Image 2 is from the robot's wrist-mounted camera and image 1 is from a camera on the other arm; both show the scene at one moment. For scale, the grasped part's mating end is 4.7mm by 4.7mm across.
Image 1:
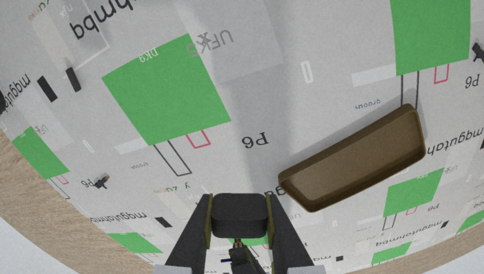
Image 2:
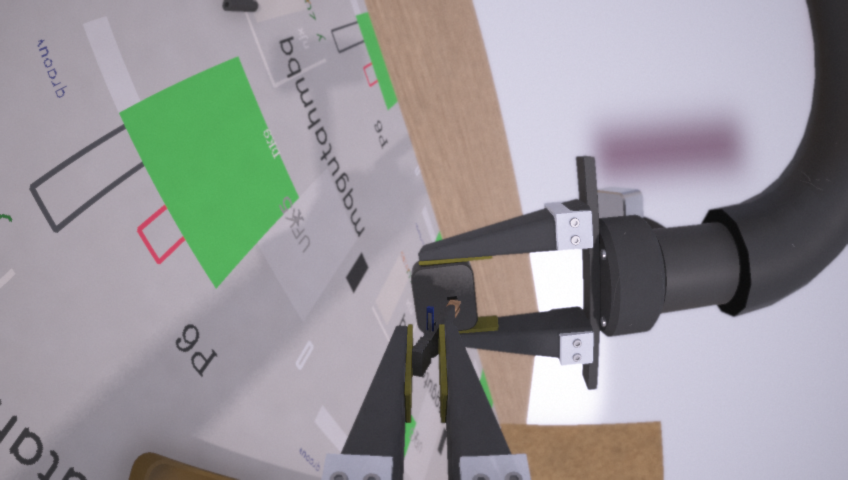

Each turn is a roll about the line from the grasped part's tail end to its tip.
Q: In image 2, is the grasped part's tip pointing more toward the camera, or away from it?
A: Away

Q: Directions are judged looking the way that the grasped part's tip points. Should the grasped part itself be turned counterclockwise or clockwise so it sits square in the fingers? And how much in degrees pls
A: Clockwise, 1°

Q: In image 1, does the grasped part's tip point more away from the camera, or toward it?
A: Toward
